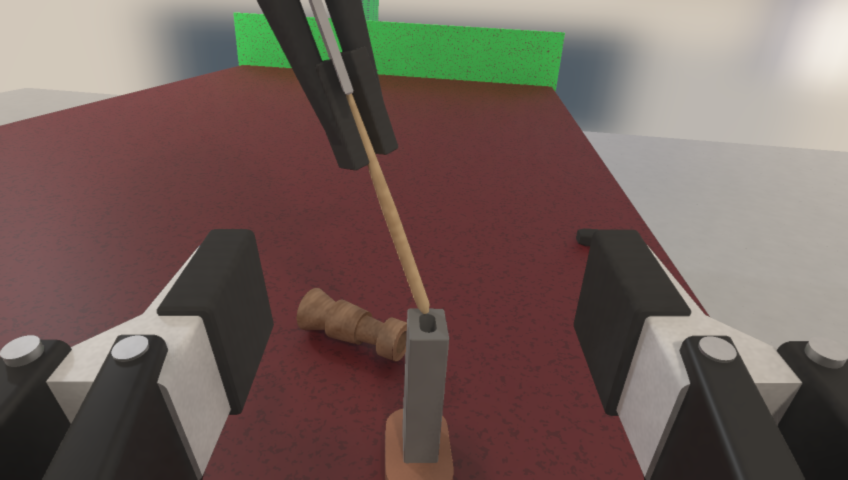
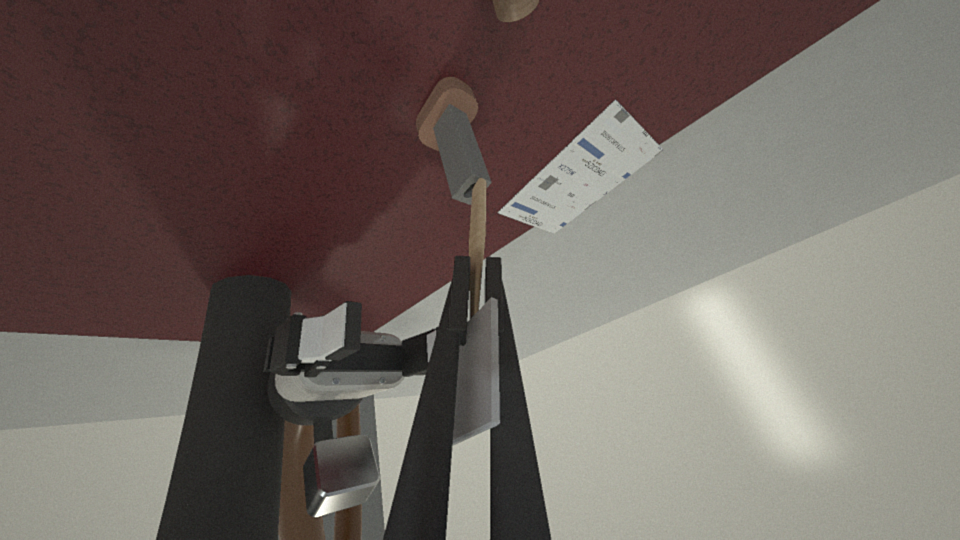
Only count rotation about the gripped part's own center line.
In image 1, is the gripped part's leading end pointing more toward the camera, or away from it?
Away

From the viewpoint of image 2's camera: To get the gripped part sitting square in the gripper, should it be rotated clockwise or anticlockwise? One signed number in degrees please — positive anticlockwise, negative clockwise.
+27

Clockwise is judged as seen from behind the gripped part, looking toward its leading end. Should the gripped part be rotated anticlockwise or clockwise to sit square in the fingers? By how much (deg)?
Anticlockwise, 27°
